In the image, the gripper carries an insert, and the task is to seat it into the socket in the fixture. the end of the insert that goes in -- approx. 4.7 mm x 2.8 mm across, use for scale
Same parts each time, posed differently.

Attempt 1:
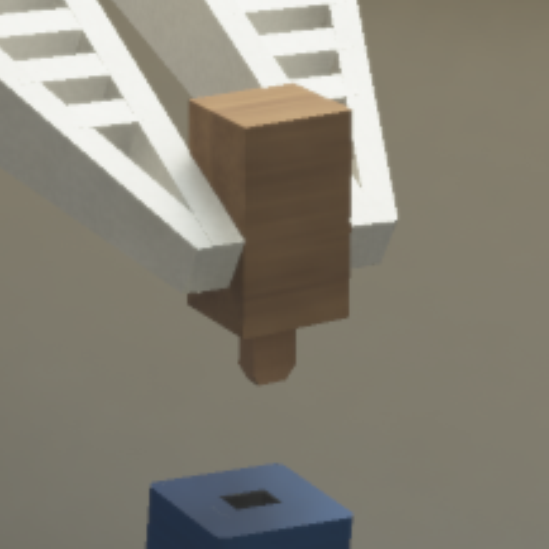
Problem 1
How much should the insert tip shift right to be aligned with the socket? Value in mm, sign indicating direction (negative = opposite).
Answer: -1
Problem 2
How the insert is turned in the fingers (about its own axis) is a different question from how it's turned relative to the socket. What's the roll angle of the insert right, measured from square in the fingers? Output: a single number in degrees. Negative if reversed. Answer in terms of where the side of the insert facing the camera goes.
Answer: 0
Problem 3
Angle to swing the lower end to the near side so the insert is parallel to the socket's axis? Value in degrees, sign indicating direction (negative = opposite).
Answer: 2
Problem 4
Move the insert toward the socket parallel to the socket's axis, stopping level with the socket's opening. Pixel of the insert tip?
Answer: (257, 493)
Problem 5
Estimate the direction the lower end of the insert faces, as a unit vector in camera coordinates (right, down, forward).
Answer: [0.02, 0.97, 0.25]
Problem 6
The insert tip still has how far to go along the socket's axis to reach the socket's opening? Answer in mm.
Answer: 12 mm

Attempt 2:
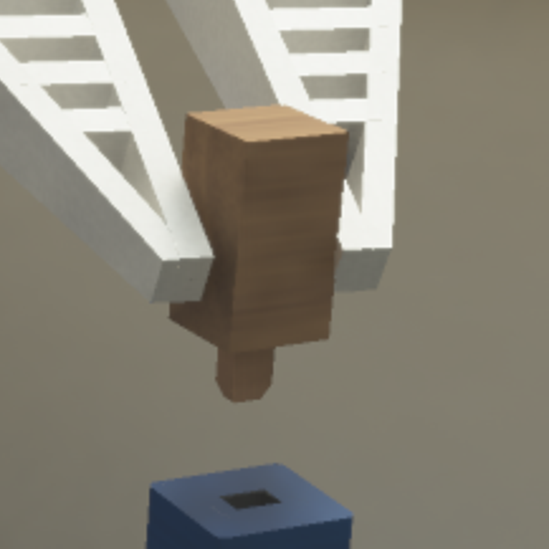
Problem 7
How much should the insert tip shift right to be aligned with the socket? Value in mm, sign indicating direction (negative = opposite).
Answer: 2
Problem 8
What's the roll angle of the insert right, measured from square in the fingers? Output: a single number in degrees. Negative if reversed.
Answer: 13
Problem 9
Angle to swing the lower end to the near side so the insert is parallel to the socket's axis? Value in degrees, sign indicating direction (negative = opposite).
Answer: -1
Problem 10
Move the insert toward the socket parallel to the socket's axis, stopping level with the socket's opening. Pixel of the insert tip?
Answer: (235, 487)
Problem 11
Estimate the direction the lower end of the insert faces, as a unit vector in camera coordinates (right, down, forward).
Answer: [-0.06, 0.97, 0.21]
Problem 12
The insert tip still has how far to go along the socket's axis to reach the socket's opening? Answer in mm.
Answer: 9 mm

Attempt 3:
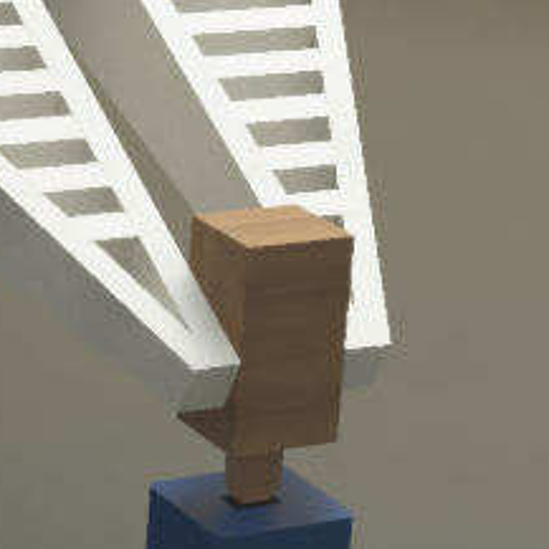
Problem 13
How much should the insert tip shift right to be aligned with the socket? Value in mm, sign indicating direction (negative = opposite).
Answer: 0
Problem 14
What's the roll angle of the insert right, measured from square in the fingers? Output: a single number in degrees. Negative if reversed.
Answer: 0
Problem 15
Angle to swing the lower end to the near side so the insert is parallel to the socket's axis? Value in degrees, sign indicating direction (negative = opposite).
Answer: 0
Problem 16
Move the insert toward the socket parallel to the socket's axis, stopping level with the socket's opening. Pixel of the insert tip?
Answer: (250, 499)
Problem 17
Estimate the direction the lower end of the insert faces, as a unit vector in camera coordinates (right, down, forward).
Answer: [-0.05, 0.97, 0.22]
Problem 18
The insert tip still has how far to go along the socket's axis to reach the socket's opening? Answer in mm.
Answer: 0 mm
